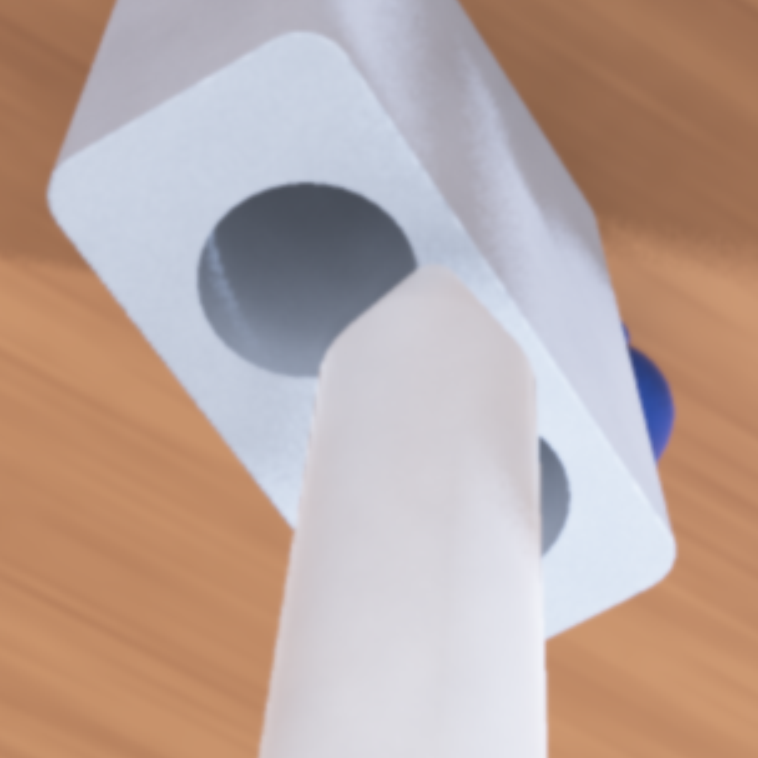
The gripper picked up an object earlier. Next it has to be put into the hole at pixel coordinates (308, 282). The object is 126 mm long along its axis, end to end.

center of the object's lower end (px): [434, 285]
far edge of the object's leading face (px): [434, 306]
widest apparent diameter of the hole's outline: 222 px
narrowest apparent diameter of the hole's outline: 194 px
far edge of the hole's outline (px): [309, 378]
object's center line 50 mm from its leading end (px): [413, 607]
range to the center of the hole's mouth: 20.7 cm
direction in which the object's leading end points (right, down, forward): [0.04, -0.43, 0.90]
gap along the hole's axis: 3 mm
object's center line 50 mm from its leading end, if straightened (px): [452, 577]
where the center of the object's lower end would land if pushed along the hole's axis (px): [433, 271]
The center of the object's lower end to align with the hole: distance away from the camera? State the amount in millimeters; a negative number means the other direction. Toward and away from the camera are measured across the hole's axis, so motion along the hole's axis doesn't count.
1
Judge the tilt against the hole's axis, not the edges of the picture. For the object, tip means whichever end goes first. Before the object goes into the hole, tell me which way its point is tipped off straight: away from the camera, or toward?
Toward
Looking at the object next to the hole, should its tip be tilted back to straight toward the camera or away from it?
Its tip should be tilted back away from the camera.
